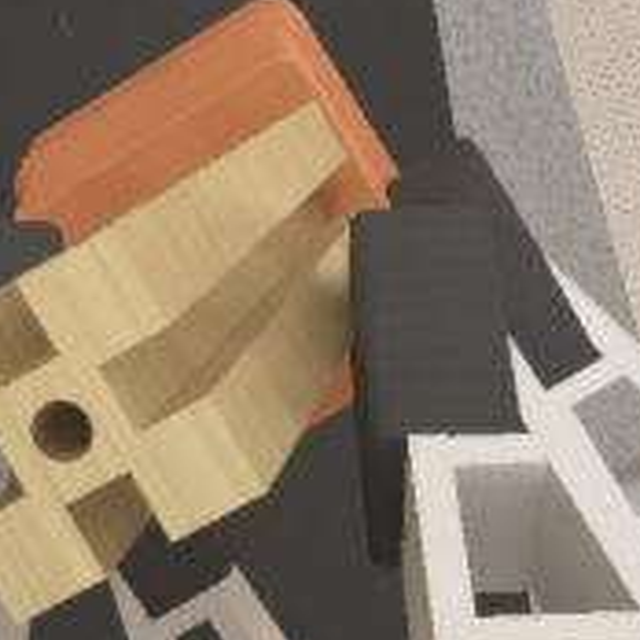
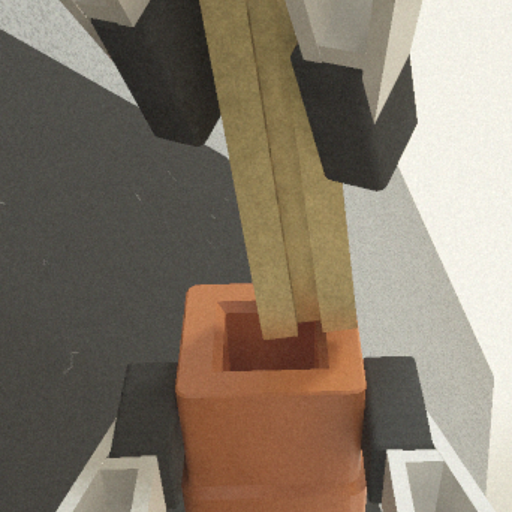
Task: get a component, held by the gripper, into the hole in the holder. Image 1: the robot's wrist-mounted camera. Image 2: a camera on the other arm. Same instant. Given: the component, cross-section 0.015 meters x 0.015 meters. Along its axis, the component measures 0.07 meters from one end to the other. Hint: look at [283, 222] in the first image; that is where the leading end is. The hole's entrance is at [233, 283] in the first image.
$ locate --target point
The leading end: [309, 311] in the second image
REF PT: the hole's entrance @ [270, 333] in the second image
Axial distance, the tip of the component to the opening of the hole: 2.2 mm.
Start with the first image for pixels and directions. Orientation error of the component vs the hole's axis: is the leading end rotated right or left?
right

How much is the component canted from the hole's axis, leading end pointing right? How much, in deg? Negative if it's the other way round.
10.8

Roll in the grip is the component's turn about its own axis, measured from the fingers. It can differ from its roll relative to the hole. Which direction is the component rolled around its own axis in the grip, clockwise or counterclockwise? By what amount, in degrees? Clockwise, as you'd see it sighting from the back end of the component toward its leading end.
28.8° counterclockwise

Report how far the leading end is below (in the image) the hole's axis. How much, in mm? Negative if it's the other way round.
-5.8

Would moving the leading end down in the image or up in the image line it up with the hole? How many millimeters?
5.8 mm down

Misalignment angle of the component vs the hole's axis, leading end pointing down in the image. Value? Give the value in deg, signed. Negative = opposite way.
3.5

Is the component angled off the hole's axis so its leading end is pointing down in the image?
yes

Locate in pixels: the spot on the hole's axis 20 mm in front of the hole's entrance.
[235, 346]

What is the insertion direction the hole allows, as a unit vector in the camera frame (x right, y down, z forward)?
[-0.02, -0.28, 0.96]

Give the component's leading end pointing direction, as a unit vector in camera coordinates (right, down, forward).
[0.17, -0.21, 0.96]

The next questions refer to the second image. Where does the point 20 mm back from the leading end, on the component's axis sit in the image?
[292, 194]

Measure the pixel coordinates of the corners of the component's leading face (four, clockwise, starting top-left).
[265, 296], [352, 284], [358, 328], [263, 340]

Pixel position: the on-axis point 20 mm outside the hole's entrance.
[265, 226]

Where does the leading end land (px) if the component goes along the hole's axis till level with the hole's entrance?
[309, 322]

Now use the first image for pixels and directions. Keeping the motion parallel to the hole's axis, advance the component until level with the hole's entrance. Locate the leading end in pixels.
[282, 216]

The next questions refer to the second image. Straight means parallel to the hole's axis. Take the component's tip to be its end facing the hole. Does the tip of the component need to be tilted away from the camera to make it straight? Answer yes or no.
yes

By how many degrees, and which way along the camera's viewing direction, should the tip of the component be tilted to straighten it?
8.6° away from the camera
